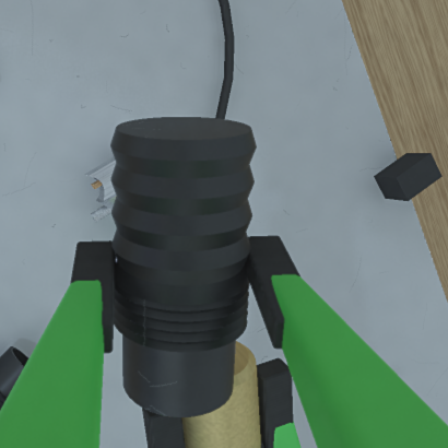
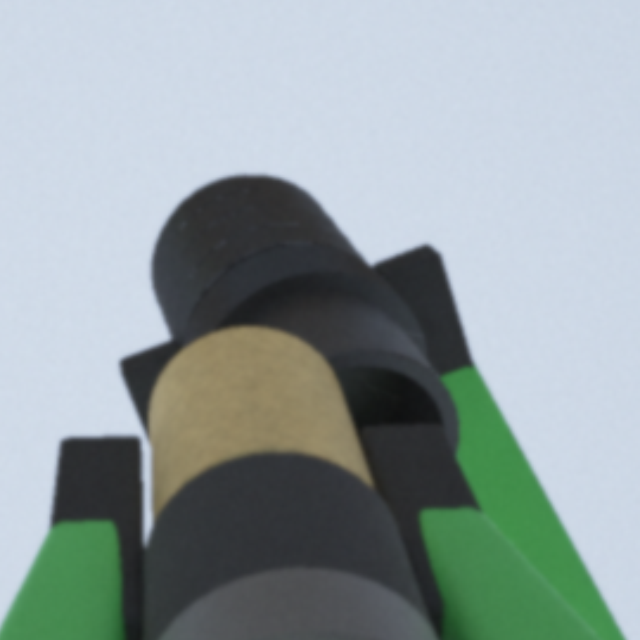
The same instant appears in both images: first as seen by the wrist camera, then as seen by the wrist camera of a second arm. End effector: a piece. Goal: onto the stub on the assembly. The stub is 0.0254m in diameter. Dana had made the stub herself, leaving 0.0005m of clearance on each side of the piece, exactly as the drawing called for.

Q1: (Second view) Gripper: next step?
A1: Tilt the piece's rear end 7° to the right and 4° further from the camera, pivoting on its leading end. Move the piece 12.6 mm to the left and 11.6 mm nearer to the camera. Then push it straight on.

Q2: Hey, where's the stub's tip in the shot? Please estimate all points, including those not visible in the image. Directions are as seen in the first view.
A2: [212, 356]

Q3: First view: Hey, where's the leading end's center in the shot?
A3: [177, 382]

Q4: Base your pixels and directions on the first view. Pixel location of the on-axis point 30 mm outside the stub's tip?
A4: [205, 269]

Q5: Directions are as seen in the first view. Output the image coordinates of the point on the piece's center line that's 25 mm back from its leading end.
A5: [179, 302]

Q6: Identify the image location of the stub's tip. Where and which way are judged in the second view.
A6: [245, 408]

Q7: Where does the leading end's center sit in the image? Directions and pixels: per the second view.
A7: [352, 452]

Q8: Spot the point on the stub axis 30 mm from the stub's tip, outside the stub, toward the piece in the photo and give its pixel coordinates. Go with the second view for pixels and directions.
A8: [229, 320]

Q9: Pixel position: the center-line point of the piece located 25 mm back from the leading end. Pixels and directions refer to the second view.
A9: [305, 370]

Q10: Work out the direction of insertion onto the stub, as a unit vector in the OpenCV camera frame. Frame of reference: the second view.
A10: [0.02, 0.40, -0.92]

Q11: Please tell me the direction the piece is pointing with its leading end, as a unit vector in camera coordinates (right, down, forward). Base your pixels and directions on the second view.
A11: [0.16, 0.42, -0.89]

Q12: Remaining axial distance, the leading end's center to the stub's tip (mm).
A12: 2.2 mm

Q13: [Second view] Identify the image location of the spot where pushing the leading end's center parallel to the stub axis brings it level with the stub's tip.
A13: [355, 460]

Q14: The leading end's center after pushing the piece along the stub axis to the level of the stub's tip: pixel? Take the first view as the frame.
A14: [178, 388]
